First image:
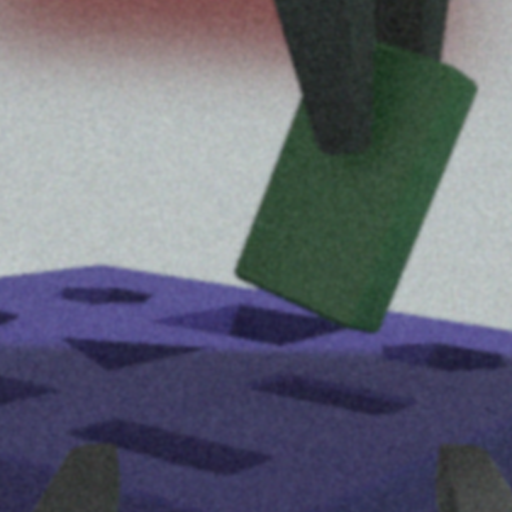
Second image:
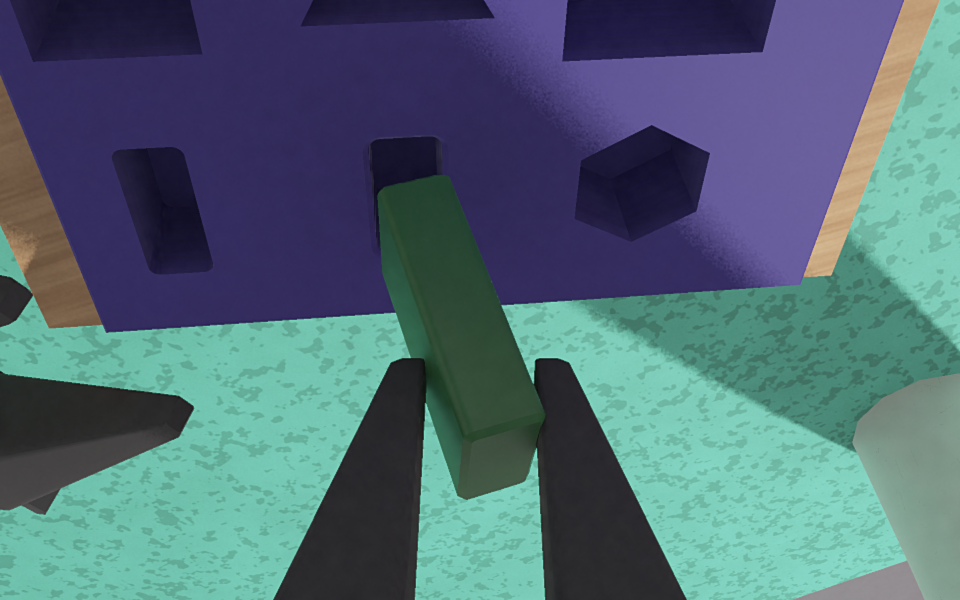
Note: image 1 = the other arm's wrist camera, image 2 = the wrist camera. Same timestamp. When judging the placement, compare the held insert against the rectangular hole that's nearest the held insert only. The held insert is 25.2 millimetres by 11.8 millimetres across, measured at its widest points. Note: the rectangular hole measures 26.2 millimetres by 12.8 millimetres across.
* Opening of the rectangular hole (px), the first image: (329, 393)
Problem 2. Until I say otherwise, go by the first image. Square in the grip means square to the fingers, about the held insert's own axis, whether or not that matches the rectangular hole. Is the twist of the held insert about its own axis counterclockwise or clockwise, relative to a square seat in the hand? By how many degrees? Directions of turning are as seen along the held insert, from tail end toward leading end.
Clockwise, 3°
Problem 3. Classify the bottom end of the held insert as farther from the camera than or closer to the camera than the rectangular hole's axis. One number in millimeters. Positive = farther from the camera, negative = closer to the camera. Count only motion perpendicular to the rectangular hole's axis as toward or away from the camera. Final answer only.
3
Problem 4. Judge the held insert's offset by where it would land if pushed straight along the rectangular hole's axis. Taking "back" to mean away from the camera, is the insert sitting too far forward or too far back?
too far back
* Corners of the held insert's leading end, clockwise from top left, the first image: (234, 277), (264, 285), (373, 334), (347, 329)
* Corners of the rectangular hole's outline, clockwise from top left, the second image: (367, 143), (442, 139), (444, 251), (377, 255)
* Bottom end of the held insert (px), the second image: (412, 224)
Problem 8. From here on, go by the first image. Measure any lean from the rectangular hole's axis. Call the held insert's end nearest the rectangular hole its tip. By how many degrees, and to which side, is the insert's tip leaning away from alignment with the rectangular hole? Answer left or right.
18 degrees, left
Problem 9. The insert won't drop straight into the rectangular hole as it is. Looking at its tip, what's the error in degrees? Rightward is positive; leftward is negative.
-18°
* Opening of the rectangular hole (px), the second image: (408, 200)
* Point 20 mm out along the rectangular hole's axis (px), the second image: (414, 276)
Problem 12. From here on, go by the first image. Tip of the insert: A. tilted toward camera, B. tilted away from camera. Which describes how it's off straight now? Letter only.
A
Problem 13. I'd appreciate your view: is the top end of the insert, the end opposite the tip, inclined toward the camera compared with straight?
No
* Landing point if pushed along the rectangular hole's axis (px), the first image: (298, 386)
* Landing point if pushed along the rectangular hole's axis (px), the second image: (408, 173)
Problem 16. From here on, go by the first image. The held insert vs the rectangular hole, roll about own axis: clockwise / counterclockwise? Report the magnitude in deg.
0°
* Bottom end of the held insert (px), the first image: (303, 306)
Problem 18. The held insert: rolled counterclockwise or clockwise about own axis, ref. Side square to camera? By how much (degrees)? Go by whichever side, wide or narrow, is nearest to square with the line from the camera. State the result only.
Clockwise, 29°
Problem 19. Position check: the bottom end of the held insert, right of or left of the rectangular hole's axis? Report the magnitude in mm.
Left, 5 mm
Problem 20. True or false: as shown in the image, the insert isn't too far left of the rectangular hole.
False
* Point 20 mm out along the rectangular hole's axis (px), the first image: (337, 274)
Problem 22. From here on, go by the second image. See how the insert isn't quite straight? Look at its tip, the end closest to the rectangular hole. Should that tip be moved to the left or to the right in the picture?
Right
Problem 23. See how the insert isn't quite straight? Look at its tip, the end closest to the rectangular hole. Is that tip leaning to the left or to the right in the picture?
Left
